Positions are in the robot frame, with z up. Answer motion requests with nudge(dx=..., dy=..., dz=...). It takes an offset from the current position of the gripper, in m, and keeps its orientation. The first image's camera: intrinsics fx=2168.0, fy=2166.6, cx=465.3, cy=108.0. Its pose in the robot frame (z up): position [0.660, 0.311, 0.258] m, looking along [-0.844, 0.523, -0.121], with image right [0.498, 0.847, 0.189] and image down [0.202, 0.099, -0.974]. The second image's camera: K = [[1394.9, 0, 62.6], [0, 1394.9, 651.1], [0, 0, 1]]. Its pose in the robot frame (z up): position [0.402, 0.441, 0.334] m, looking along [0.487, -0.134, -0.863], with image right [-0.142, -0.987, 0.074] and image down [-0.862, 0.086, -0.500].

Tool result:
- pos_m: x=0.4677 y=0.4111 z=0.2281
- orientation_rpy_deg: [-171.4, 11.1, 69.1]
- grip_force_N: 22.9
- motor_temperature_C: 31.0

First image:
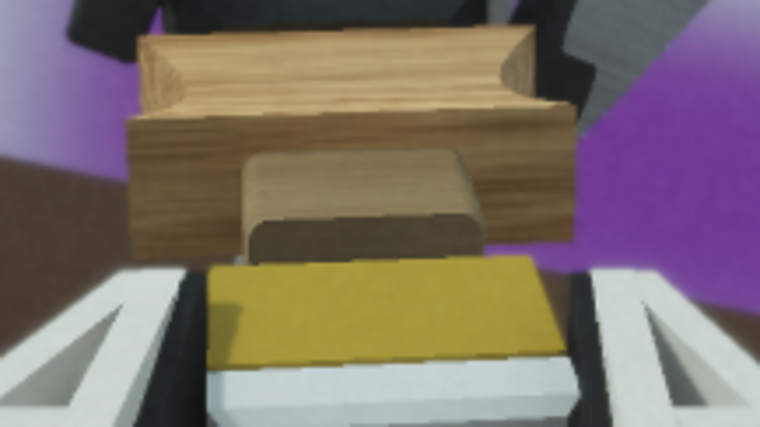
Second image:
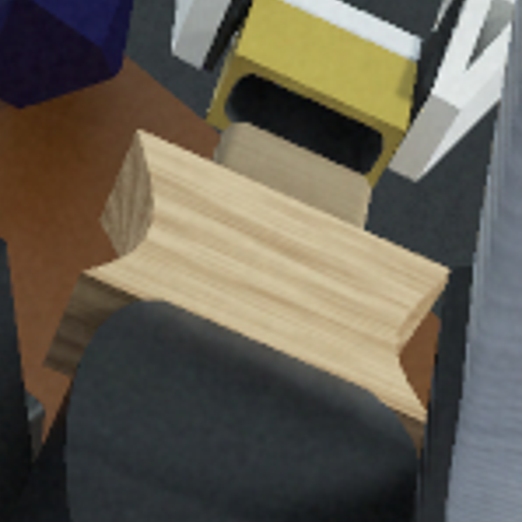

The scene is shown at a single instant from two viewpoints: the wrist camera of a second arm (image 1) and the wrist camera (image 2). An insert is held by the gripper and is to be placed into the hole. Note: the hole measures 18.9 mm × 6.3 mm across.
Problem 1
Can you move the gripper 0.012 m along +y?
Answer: nudge(dx=0.0000, dy=0.0120, dz=0.0000)
